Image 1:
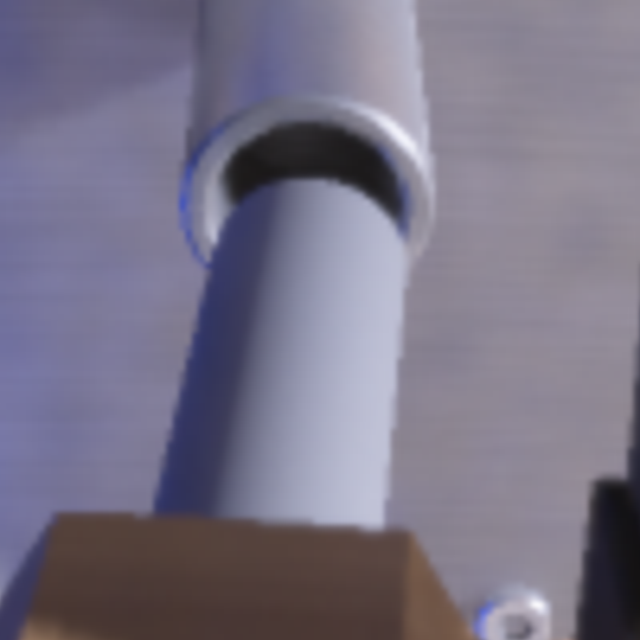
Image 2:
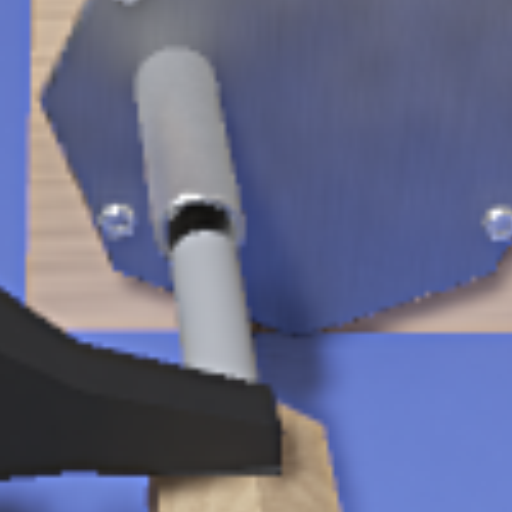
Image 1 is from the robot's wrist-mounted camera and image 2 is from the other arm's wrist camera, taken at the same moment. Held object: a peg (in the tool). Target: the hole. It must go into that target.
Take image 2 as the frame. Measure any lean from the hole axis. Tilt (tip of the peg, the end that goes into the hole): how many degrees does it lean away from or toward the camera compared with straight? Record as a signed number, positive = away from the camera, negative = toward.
-3.9°
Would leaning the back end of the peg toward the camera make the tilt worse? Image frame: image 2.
No
